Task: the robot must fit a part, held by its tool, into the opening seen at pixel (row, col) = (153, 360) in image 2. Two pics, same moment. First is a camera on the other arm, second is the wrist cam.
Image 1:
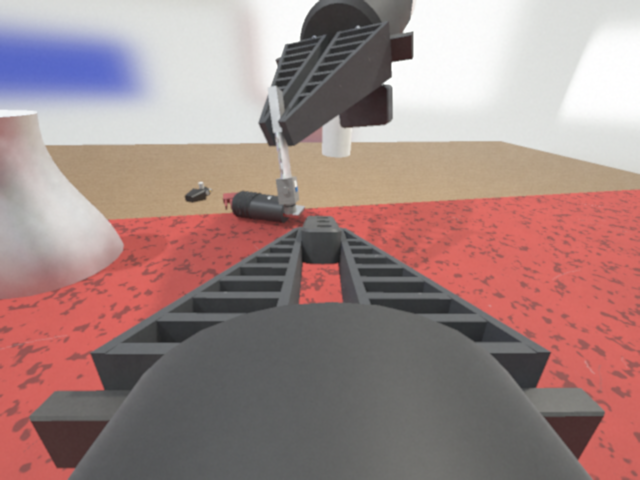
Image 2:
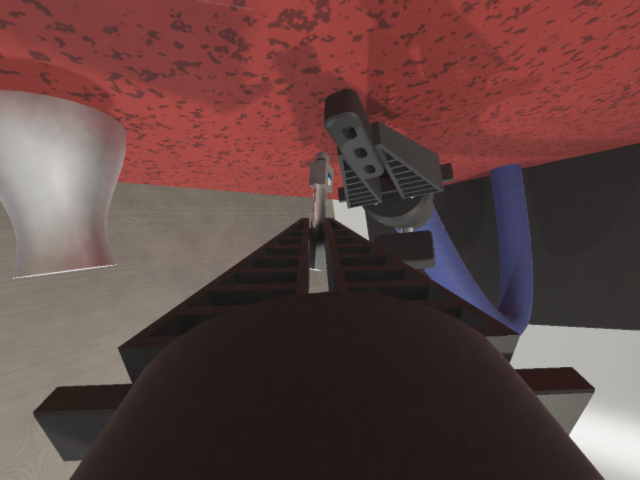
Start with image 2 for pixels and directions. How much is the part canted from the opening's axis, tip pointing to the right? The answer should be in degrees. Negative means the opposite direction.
+4
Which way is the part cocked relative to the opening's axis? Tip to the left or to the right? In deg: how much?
Right, 4°
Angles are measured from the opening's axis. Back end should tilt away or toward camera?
toward
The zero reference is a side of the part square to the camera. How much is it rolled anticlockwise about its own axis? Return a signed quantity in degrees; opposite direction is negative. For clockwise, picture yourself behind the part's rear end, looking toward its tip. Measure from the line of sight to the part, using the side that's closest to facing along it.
+22
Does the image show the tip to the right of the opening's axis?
No
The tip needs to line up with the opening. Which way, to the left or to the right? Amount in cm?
Right, 2.21 cm
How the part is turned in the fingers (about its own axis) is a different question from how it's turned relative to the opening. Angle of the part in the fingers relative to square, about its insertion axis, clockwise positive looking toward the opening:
-22°
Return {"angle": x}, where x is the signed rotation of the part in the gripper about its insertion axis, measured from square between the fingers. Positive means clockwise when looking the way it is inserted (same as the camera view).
{"angle": -22}
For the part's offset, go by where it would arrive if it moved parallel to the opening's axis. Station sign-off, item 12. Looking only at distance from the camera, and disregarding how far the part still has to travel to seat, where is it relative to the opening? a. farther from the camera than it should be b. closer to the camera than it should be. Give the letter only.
b
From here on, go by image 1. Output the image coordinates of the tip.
(290, 212)
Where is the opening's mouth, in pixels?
(323, 221)
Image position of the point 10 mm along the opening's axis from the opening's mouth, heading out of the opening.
(323, 203)
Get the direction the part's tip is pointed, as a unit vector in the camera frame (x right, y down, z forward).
[0.09, 0.96, 0.27]
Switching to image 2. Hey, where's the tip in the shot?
(323, 155)
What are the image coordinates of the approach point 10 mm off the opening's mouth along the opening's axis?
(361, 167)
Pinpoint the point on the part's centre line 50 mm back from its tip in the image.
(317, 239)
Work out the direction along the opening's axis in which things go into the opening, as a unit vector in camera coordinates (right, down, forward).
[0.01, -0.95, 0.33]
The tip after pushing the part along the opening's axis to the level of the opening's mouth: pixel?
(323, 150)
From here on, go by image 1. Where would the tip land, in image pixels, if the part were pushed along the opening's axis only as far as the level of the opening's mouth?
(291, 218)
